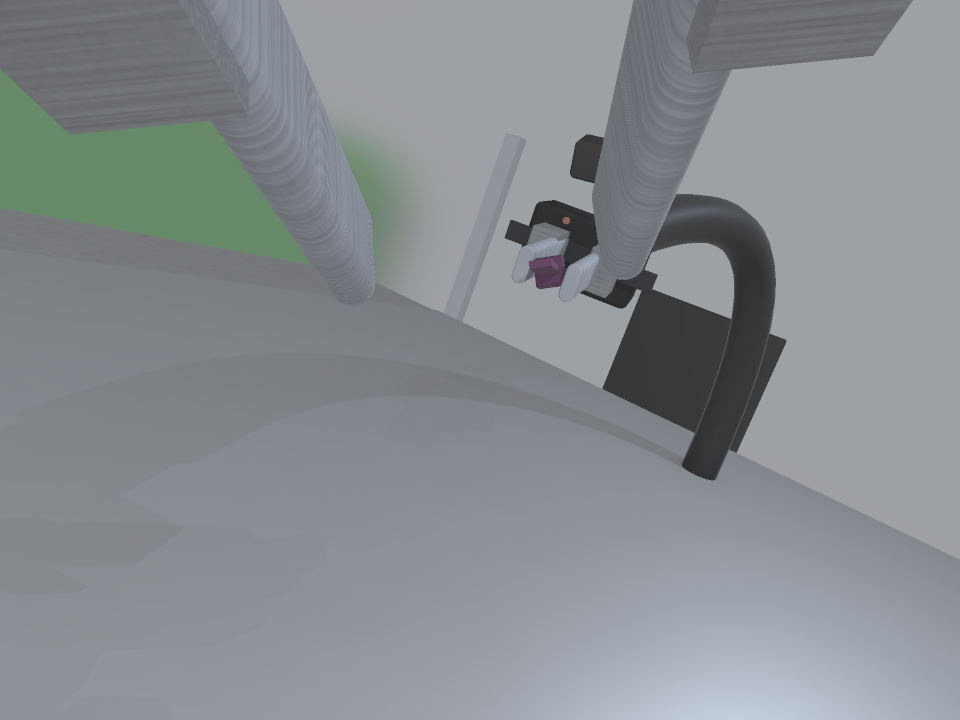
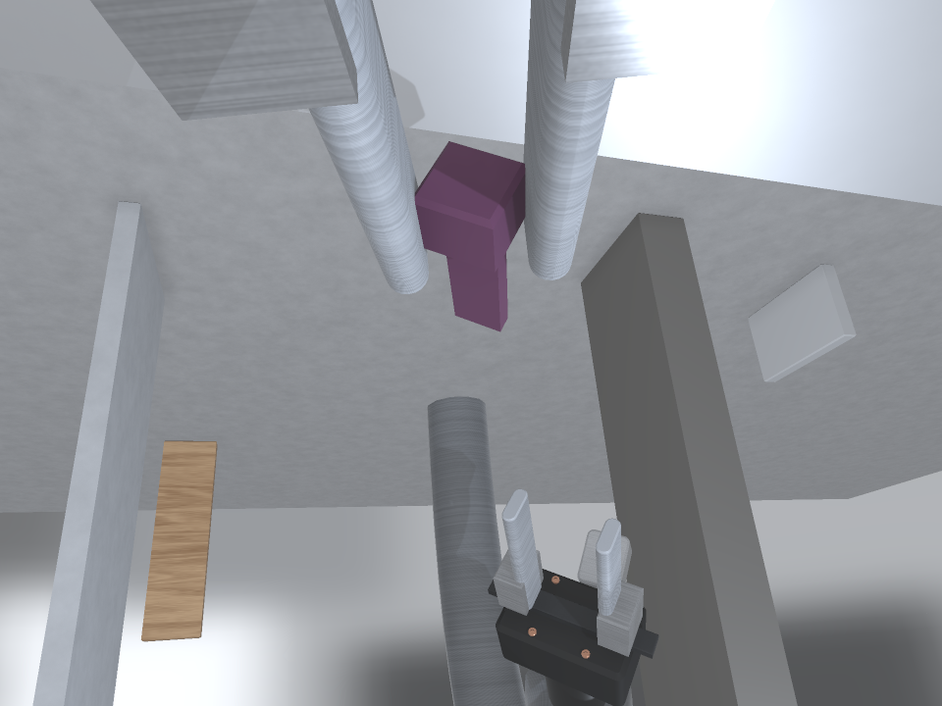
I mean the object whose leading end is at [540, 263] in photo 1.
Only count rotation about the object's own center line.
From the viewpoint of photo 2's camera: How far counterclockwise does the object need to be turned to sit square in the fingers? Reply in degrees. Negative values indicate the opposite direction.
+29
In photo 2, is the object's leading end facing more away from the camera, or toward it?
Away
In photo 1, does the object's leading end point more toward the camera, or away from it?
Toward
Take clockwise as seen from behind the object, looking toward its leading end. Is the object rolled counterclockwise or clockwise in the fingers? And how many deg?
Clockwise, 29°
